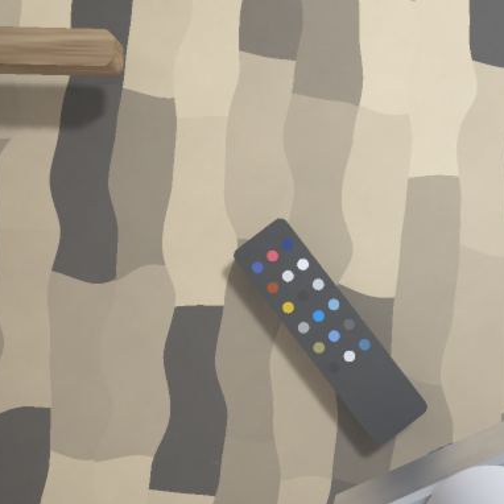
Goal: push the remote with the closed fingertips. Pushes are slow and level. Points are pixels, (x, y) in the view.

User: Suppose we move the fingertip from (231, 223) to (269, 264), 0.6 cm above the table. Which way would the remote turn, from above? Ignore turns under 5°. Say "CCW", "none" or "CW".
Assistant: none
